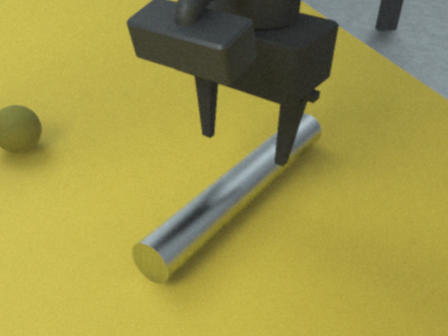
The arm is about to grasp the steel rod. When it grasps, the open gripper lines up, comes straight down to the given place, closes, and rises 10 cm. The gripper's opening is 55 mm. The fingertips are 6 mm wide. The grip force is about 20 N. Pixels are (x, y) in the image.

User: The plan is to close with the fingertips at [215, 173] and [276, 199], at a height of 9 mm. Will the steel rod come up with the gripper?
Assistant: Yes.
